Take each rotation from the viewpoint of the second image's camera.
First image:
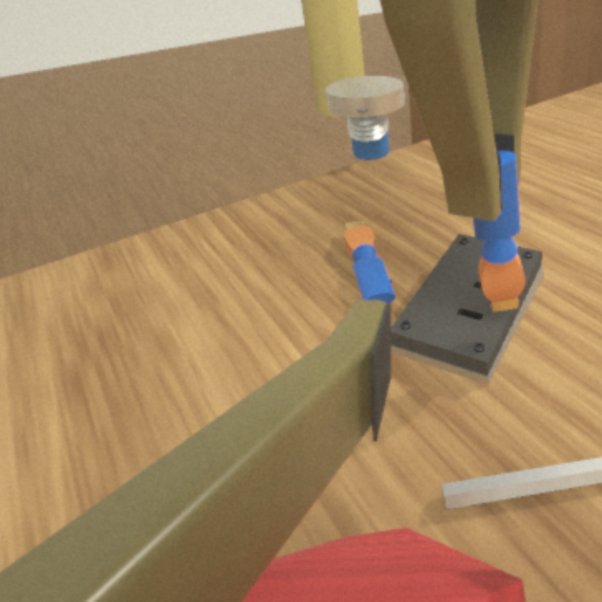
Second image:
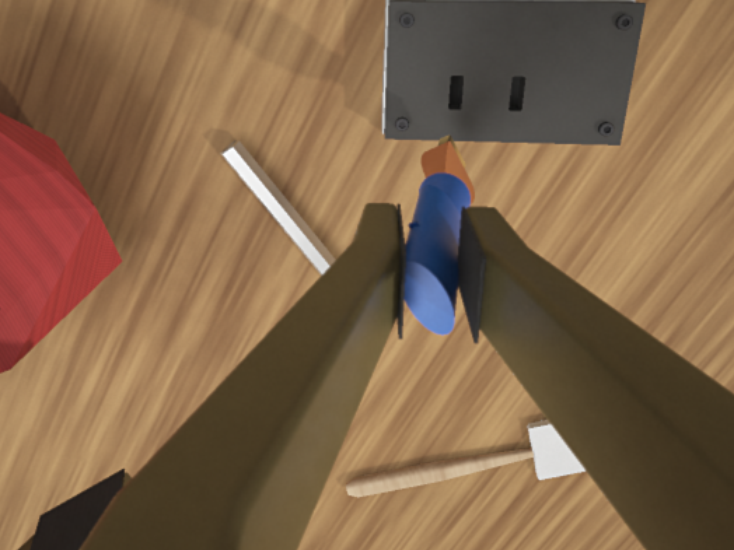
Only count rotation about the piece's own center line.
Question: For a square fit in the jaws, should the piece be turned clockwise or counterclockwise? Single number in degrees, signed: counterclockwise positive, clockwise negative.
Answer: -30
